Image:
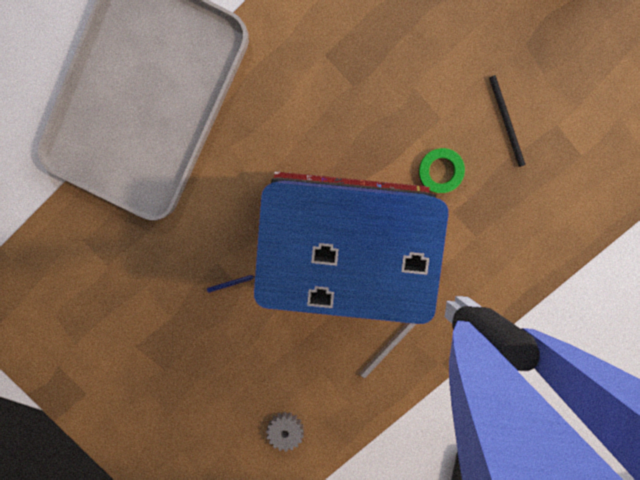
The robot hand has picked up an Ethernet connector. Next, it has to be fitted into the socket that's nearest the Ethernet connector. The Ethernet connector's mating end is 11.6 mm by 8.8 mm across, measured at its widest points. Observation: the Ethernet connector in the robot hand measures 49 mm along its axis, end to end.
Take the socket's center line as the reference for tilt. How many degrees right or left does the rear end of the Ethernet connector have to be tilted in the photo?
6.6° left.
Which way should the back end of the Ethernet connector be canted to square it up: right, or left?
It should be canted left.
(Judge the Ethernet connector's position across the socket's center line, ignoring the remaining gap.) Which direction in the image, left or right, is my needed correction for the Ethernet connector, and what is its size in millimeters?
Left, 3.3 mm
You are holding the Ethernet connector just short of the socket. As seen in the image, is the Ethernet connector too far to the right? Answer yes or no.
Yes
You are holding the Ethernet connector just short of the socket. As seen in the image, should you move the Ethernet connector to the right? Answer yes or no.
No
